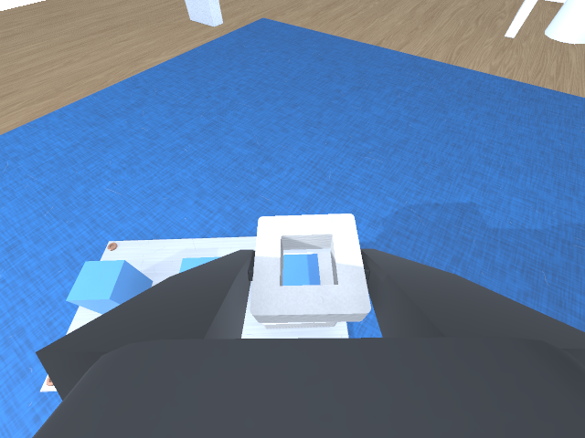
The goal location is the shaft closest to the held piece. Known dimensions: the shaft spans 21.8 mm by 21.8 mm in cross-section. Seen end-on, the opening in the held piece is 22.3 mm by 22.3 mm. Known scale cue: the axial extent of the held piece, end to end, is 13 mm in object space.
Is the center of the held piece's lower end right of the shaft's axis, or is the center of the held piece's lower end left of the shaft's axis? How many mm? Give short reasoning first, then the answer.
Leading end at [307, 271], shaft at [299, 272]
Gap along the axis ≈ 20.5 mm
Pushed straight on, it lands at [305, 286]
Its miss has a component of 7.7 px right
Scale that way ≈ 1.88 px/mm
Offset = 7.7 / 1.88 = 4.1 mm
Answer: Right, 4.1 mm
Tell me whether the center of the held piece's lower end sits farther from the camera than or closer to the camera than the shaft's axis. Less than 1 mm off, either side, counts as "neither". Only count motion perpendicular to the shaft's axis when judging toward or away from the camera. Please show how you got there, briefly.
Leading end at [307, 271], shaft at [299, 272]
Gap along the axis ≈ 20.5 mm
Pushed straight on, it lands at [305, 286]
Its miss has a component of 13.5 px closer to the camera
Scale that way ≈ 1.81 px/mm
Offset = 13.5 / 1.81 = 7.5 mm
Answer: Closer
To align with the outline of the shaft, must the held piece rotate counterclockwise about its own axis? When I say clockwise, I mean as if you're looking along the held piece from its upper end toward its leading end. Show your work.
Across its leading end, its midline runs from [259, 272] to [356, 270]
Matched to the shaft, that would run from [259, 273] to [355, 268]
So it's rolled about 2° clockwise
Answer: Yes
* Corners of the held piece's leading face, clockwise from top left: [262, 231], [349, 229], [364, 321], [256, 323]
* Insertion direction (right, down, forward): [0.01, 0.57, 0.82]
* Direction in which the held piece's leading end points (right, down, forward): [0.05, 0.57, 0.82]
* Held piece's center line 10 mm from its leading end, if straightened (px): [308, 261]
